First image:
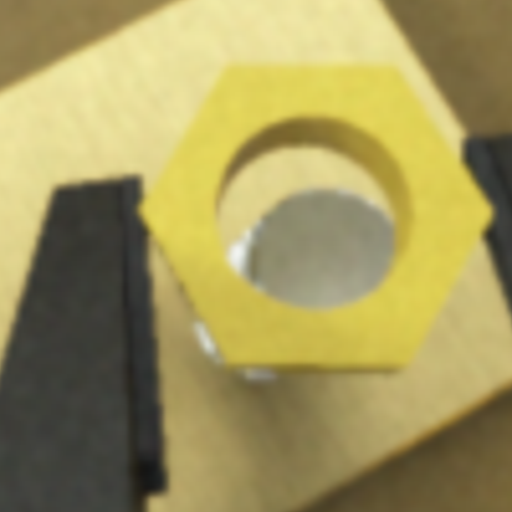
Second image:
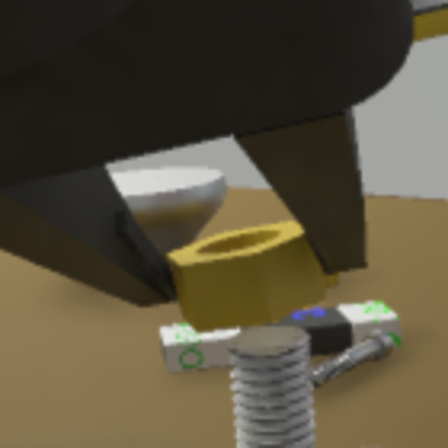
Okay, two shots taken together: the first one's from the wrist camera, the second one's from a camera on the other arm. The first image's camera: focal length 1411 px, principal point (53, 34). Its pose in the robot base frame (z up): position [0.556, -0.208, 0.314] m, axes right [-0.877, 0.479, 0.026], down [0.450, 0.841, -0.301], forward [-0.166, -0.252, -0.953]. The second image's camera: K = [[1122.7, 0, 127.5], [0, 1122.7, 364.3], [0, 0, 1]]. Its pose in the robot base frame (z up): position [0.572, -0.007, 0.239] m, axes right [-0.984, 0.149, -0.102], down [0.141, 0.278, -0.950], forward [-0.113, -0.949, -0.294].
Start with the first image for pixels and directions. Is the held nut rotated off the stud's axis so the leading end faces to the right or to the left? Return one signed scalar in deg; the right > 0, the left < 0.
8
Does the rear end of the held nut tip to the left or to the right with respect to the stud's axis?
Left
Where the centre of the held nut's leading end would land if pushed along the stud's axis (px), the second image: (254, 333)
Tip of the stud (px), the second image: (268, 336)
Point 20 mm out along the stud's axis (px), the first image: (381, 228)
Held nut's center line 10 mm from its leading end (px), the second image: (242, 260)
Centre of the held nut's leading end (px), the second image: (252, 309)
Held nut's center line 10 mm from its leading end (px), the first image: (311, 217)
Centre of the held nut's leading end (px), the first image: (304, 233)
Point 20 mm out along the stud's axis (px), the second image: (261, 234)
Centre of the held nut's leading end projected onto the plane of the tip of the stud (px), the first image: (295, 242)
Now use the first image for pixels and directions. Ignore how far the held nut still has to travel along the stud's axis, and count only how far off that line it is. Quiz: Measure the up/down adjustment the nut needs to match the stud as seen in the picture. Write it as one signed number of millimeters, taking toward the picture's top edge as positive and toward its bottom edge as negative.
-2 mm
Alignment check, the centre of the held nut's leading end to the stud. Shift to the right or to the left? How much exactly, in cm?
Right, 0.3 cm
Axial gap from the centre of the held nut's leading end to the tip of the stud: 0.5 cm
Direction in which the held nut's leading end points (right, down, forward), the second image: [0.24, 0.94, 0.26]
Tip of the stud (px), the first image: (330, 263)
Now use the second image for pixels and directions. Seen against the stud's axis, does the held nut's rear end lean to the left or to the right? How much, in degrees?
Left, 8 degrees
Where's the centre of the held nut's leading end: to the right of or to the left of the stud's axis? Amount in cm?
Left, 0.3 cm
